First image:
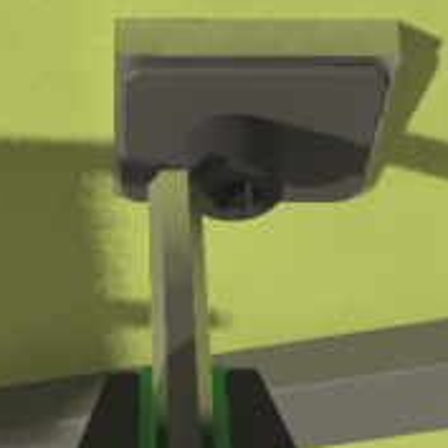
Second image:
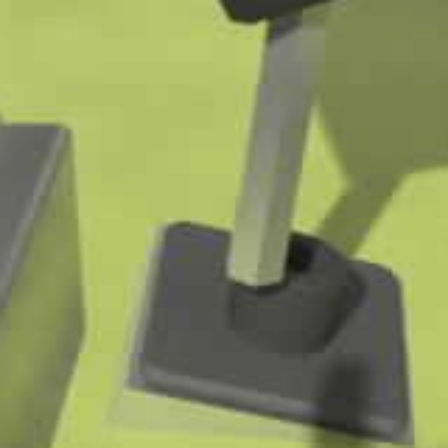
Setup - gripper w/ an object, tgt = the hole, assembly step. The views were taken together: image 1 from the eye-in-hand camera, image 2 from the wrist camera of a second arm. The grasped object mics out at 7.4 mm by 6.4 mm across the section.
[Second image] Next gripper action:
Tilt the object's tail end 5° right, pivoting on its tip. Roll it 3° clockwise, as seen from its tail end. Move the object 4.7 mm right and 9.7 mm away from the camera. Then push it straight in.
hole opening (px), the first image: [235, 196]
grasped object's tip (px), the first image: [174, 183]
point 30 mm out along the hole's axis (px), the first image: [248, 386]
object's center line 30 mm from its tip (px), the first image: [181, 368]
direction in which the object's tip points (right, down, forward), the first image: [-0.03, -0.73, 0.68]
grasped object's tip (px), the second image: [253, 273]
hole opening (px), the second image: [297, 257]
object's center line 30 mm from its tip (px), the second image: [293, 44]
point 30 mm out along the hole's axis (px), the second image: [358, 41]
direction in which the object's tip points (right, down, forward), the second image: [-0.17, 0.91, 0.38]
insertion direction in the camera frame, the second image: [-0.25, 0.89, 0.37]
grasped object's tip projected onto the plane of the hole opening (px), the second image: [250, 284]
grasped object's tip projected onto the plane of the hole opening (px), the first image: [173, 174]

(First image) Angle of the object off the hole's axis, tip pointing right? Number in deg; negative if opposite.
0

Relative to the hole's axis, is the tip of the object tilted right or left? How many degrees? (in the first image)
0°

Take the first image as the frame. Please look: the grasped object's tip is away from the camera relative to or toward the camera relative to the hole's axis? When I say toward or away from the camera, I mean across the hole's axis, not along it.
toward

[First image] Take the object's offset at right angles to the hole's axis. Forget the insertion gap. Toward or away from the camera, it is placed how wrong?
Too much toward the camera
